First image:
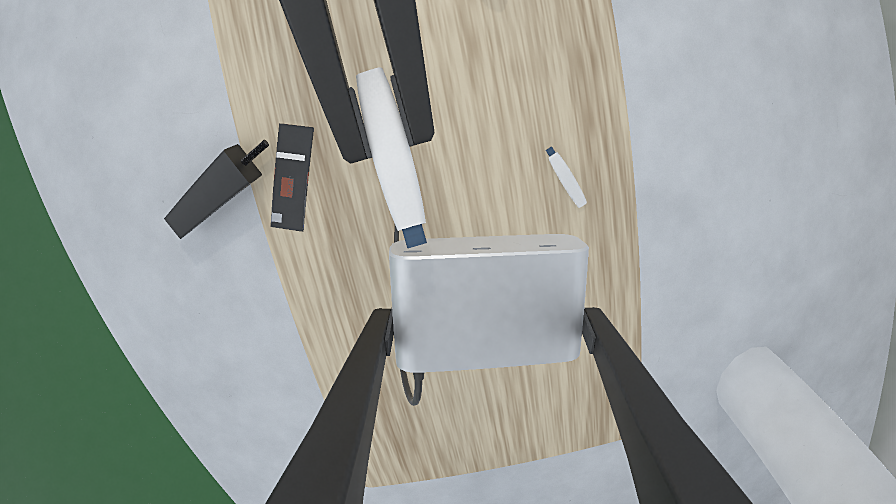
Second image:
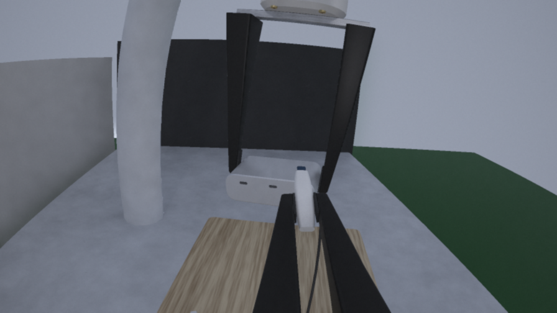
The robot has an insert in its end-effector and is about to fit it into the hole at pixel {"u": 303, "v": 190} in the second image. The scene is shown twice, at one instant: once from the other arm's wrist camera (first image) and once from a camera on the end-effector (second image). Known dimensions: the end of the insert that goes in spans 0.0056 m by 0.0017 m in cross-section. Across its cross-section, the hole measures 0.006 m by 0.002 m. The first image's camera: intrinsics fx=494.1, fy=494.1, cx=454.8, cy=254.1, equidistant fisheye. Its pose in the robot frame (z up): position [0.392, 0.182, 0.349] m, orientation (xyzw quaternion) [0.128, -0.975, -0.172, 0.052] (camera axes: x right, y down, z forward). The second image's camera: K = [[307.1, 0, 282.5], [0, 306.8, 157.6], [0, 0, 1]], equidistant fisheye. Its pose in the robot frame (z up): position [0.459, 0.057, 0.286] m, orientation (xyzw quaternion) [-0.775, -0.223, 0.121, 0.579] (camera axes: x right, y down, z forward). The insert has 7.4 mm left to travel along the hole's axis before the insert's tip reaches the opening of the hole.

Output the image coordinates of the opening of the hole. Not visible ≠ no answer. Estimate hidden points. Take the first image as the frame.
[412, 251]
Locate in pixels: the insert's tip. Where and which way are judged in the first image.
[417, 245]
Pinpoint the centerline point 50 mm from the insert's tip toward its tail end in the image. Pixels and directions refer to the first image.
[370, 75]
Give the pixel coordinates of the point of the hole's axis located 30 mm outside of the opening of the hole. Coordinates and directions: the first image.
[409, 155]
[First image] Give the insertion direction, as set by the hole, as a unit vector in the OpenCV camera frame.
[0.01, 0.96, 0.29]
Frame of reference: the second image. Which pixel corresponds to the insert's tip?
[301, 167]
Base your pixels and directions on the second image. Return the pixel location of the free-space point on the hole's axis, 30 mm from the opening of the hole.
[295, 211]
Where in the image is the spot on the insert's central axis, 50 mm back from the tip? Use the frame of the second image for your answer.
[306, 227]
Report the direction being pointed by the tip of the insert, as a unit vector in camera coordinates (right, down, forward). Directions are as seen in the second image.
[-0.01, -0.60, 0.80]
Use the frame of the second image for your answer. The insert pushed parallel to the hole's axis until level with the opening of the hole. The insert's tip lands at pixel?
[303, 163]
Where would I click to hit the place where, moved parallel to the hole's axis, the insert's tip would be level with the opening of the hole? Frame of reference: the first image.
[418, 271]
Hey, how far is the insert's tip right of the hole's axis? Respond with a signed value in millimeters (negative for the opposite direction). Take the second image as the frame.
-7
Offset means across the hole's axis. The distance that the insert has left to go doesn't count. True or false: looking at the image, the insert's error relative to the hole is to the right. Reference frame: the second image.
False
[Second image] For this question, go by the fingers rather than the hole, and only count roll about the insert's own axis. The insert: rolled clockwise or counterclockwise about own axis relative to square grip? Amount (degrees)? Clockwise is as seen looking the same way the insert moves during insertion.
Can't tell exactly from this view: somewhere between 12° clockwise and 20° counterclockwise. I'd look again from closer, or from another side.
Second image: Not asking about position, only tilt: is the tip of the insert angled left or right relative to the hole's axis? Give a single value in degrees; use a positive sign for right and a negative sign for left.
-18
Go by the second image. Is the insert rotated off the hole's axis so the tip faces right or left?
Left
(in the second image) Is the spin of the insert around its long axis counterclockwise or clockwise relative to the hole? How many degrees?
Can't tell exactly from this view: somewhere between 29° clockwise and 3° counterclockwise. A closer look or another angle would help.
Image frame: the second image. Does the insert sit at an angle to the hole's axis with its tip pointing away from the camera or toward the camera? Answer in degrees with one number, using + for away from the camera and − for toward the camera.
-12
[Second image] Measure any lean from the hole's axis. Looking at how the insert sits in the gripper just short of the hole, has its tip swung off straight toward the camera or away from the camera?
Its tip has swung 12° toward the camera.
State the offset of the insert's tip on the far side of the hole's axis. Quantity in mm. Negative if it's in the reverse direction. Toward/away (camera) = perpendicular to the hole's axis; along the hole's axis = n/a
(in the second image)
-18
